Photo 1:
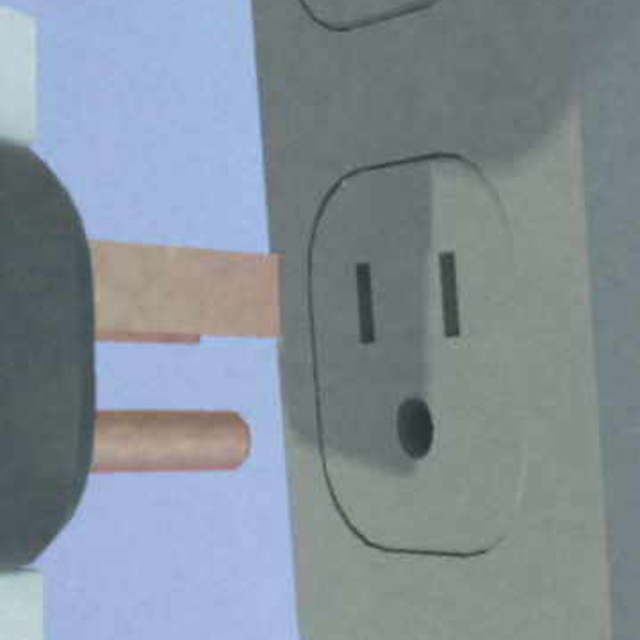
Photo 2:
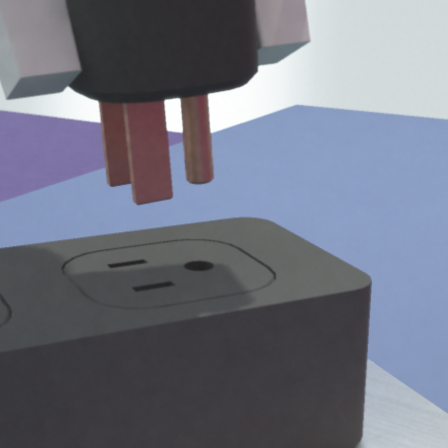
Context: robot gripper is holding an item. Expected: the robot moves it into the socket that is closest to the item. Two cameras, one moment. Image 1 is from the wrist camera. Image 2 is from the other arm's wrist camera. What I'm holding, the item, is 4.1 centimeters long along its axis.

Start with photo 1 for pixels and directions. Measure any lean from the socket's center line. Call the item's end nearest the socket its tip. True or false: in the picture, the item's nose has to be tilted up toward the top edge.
True
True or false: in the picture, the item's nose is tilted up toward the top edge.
False
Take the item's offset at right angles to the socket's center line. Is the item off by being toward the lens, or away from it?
Away from the lens, 1.0 mm.
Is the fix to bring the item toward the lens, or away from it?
Toward the lens, 1.0 mm.
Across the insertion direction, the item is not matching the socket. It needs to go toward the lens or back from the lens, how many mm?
Toward the lens, 1.0 mm.
